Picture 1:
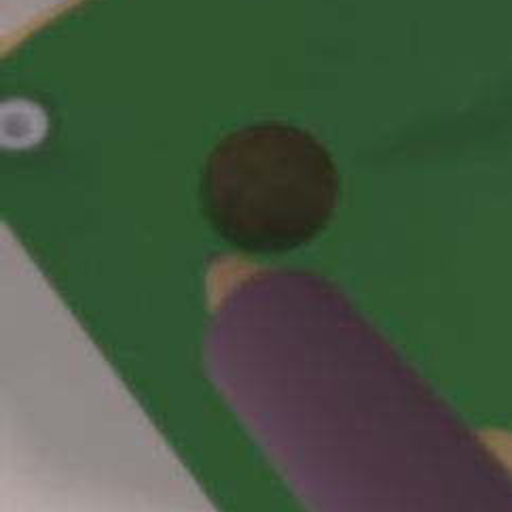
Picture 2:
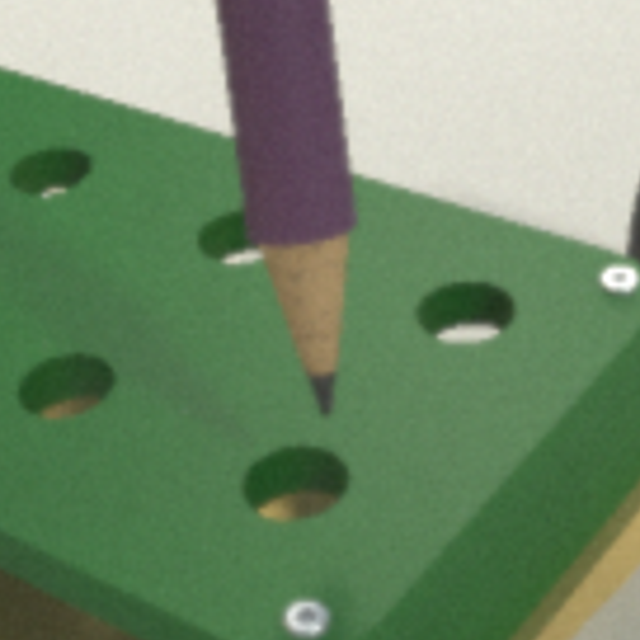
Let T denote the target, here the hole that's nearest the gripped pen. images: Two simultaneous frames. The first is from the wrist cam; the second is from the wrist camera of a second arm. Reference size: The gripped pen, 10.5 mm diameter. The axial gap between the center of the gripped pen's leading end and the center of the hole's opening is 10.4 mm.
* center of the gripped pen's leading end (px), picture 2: (326, 413)
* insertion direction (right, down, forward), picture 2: [0.14, 0.81, 0.57]
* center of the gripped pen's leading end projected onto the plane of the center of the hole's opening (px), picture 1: (223, 229)
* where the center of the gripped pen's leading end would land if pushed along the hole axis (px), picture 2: (338, 493)
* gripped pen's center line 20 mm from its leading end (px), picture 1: (284, 344)
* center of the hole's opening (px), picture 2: (295, 482)
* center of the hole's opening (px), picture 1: (269, 188)
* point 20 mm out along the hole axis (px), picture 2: (269, 326)
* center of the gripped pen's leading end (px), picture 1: (212, 258)
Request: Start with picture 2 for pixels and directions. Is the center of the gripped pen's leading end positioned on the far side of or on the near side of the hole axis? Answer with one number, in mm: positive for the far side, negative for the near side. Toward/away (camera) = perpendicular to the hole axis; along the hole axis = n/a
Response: -2.6
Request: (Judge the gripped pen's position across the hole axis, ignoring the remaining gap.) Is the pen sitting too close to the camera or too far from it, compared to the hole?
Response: Too close
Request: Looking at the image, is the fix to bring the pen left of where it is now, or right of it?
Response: The fix is to bring it left.
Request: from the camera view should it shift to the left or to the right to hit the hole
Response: to the left
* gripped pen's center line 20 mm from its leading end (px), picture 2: (300, 215)
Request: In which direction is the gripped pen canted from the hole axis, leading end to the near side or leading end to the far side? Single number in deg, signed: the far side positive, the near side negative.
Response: -19
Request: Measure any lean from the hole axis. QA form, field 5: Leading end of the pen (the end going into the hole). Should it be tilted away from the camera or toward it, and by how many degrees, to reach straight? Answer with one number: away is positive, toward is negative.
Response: 19°
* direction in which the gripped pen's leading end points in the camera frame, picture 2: [0.14, 0.96, 0.26]
